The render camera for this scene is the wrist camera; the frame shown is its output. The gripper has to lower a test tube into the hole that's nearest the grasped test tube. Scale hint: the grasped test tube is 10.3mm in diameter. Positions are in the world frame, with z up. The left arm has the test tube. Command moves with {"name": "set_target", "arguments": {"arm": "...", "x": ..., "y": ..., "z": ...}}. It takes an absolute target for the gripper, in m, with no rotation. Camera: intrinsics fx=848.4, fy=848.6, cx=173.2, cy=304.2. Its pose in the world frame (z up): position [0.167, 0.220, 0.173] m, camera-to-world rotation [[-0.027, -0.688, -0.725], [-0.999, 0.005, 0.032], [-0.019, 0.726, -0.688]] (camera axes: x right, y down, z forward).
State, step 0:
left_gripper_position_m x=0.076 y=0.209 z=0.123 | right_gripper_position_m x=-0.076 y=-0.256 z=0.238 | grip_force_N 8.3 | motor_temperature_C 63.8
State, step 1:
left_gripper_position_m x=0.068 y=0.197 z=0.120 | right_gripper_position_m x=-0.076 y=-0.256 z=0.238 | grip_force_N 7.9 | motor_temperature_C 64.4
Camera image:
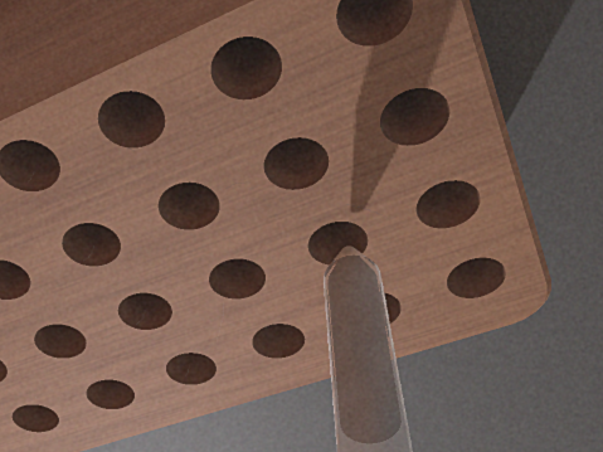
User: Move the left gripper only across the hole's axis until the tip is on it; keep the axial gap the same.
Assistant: {"name": "set_target", "arguments": {"arm": "left", "x": 0.067, "y": 0.198, "z": 0.120}}
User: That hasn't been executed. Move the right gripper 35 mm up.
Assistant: {"name": "set_target", "arguments": {"arm": "right", "x": -0.076, "y": -0.256, "z": 0.273}}
